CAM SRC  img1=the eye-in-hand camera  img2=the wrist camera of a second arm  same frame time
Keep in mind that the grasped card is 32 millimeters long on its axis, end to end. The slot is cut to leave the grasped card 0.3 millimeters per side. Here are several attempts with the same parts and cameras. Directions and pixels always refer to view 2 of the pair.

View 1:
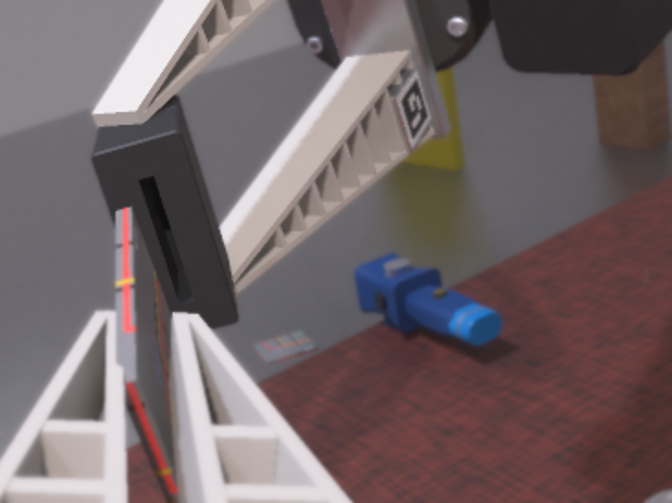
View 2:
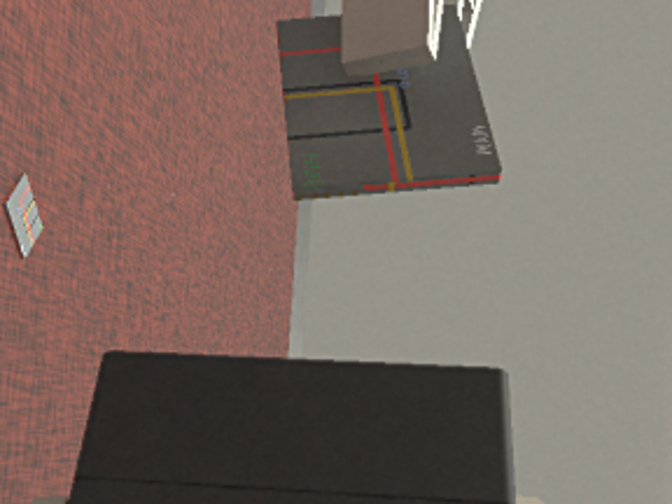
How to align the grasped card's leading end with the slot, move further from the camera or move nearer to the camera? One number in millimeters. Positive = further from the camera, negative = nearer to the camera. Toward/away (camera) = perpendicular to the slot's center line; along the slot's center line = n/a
0
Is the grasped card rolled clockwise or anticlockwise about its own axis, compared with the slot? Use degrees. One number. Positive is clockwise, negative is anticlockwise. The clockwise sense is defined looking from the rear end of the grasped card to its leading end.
0
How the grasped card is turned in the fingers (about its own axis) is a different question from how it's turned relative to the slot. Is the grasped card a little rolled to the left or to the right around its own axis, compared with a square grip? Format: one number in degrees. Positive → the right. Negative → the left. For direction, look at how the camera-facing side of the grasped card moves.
20
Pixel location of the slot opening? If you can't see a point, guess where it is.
(302, 403)
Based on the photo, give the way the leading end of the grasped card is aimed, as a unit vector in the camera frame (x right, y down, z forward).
[0.03, 0.77, -0.64]

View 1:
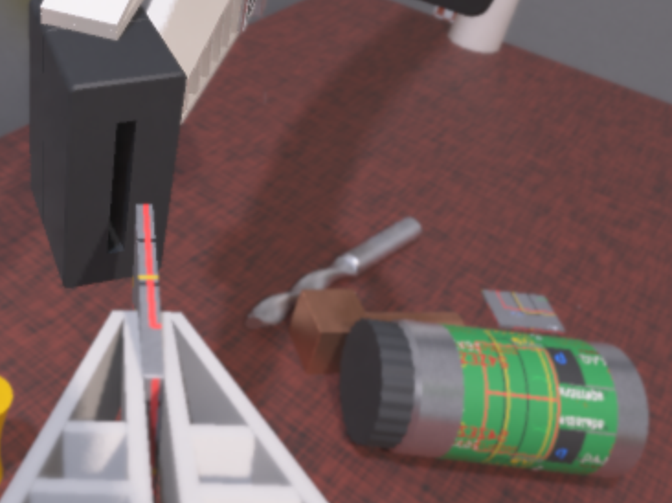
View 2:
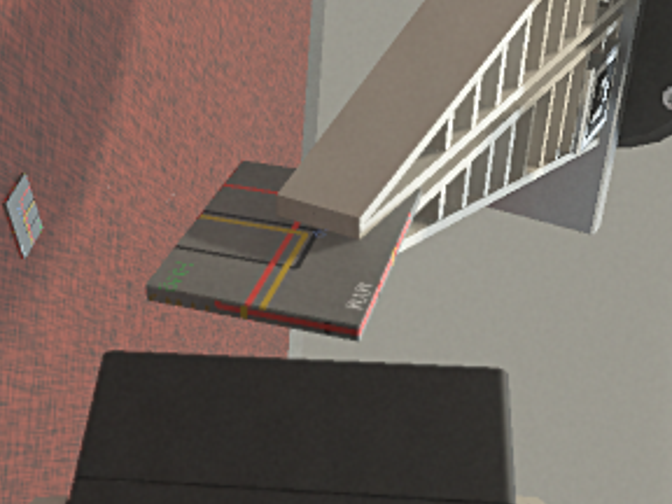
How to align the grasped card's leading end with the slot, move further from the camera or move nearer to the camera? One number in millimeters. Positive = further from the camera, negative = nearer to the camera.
-1
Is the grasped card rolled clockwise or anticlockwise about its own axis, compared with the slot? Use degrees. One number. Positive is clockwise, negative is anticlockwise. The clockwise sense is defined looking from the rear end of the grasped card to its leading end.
0
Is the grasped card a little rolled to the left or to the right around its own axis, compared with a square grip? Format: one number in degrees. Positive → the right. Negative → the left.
0
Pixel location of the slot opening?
(302, 403)
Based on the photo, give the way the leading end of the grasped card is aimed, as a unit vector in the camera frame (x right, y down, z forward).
[-0.34, 0.52, -0.78]
